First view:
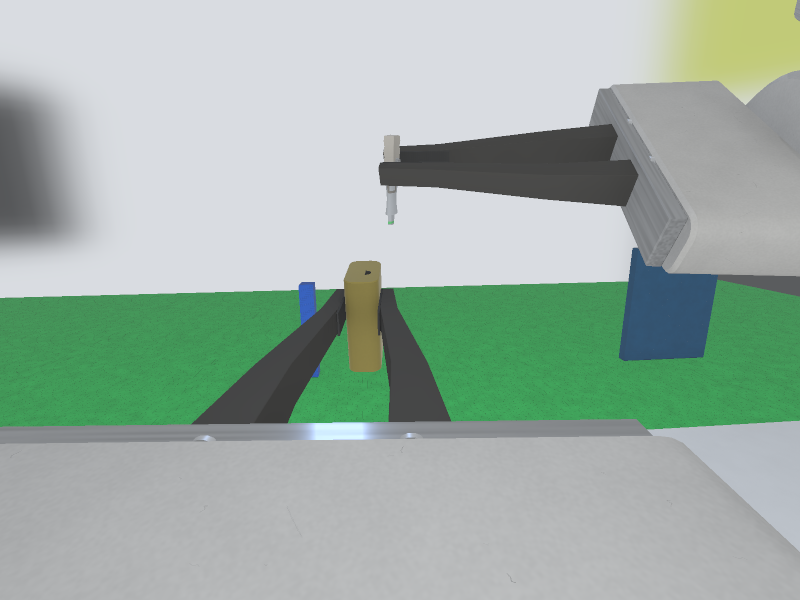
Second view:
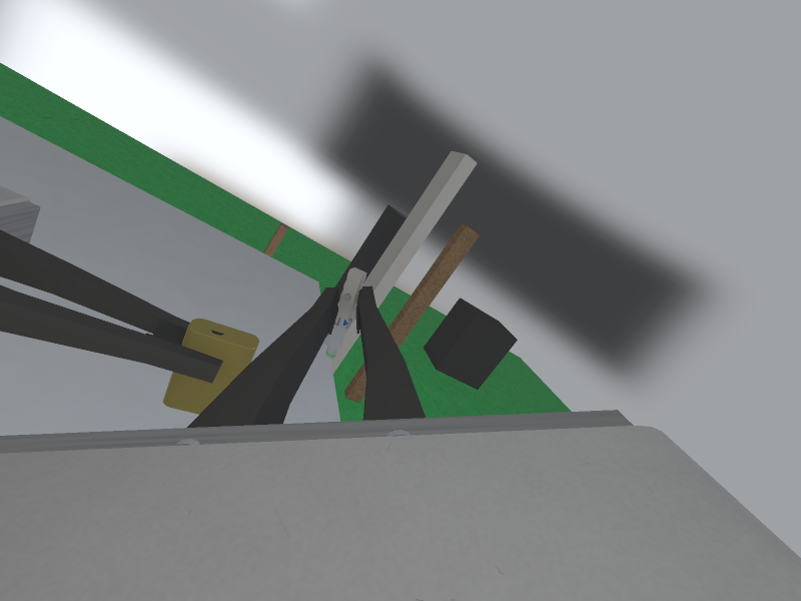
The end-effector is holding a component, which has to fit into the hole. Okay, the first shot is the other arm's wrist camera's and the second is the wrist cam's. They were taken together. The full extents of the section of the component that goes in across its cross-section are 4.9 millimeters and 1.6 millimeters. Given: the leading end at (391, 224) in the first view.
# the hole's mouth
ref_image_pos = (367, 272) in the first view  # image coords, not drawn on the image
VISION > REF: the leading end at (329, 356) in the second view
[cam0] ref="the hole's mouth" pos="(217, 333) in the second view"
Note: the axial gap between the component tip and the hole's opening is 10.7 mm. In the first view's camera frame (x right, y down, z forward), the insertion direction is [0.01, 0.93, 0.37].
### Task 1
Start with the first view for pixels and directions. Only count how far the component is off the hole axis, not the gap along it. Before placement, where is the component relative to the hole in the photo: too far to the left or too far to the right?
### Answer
It's too far to the right.

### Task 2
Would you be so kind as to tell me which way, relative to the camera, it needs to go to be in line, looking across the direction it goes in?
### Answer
Toward the camera

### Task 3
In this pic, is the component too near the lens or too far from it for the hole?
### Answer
Too far

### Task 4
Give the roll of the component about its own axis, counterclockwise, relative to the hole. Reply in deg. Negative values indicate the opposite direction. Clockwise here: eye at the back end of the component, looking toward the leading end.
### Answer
-29

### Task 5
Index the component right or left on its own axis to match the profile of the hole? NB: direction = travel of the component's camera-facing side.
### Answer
right

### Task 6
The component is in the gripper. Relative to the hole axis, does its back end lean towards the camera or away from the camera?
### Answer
towards

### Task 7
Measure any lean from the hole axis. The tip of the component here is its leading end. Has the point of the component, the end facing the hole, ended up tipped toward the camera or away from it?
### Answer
Away from it

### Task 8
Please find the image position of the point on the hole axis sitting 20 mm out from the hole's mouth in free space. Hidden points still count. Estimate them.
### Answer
(365, 225)

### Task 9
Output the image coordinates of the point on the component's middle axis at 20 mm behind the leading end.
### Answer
(391, 185)

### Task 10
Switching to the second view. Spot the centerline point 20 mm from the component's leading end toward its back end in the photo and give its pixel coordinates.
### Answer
(342, 318)

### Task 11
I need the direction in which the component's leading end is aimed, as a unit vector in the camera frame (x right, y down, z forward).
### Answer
[-0.34, 0.88, 0.32]

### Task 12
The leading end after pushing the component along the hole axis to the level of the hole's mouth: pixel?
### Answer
(320, 375)

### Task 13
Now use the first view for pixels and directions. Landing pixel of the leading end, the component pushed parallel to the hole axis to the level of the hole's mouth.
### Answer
(391, 244)
